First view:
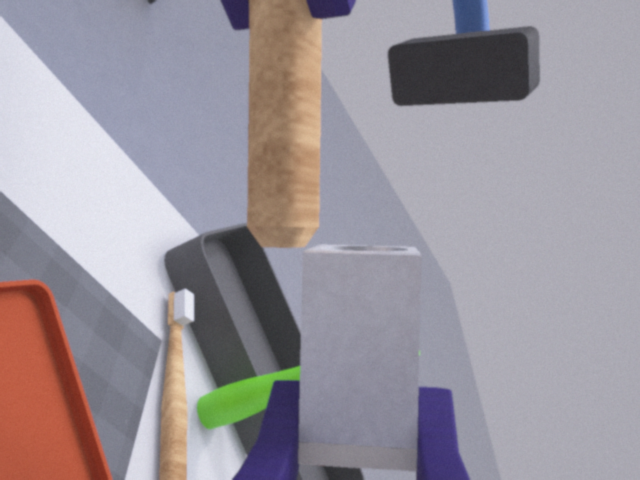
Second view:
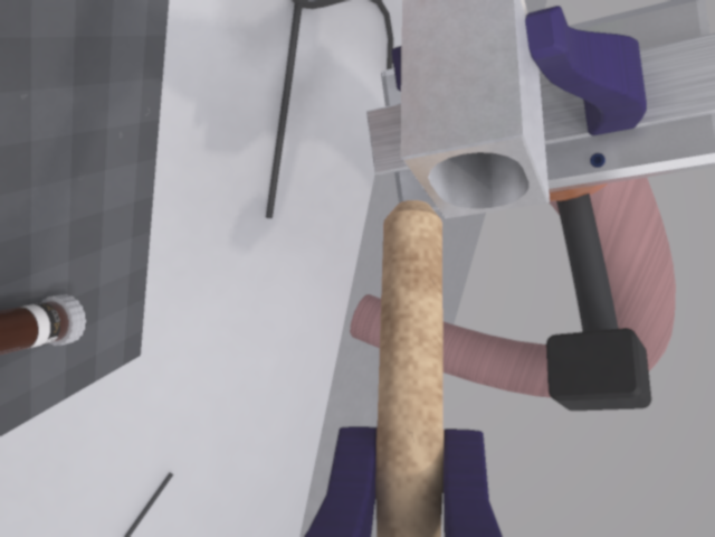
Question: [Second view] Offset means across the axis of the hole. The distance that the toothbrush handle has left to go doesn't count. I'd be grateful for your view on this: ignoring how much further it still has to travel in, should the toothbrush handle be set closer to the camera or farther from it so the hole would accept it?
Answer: closer

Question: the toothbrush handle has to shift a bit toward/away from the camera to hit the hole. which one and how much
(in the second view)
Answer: toward, 11.2 mm

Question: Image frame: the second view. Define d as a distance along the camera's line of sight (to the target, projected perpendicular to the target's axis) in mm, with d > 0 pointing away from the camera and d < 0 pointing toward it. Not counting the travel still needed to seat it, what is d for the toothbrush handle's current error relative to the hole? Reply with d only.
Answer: 11.2

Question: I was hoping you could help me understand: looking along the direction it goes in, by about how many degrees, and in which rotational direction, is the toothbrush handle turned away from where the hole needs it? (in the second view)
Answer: 17° clockwise

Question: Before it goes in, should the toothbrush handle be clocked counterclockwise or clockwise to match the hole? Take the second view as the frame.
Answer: counterclockwise

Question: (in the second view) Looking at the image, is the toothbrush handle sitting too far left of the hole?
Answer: Yes

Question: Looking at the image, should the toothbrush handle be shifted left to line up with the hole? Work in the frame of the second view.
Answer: No

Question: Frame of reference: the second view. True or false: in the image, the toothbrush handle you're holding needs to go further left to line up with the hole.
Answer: False
